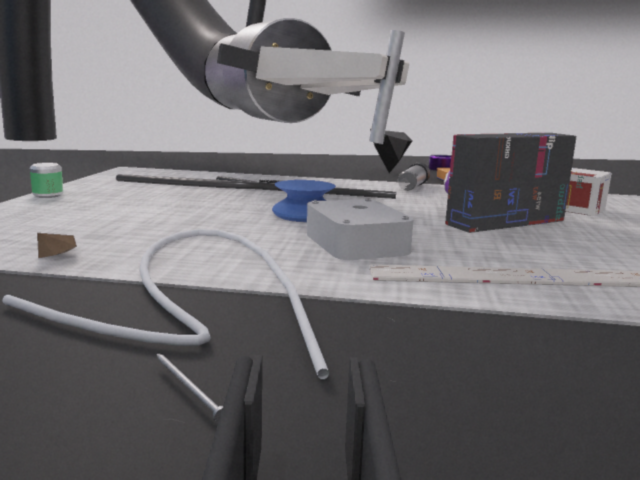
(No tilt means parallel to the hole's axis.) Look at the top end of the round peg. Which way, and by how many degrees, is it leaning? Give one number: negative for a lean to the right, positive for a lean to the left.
-8°

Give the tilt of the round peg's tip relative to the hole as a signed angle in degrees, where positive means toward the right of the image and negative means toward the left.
-8°

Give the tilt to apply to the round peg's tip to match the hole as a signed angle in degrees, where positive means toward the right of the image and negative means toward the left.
+8°

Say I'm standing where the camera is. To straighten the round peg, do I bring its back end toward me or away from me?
Toward

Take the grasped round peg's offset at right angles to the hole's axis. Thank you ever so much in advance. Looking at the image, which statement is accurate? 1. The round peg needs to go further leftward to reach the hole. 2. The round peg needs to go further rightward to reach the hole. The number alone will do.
1

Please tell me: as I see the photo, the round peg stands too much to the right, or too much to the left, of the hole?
Too much to the right

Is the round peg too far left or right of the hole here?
right
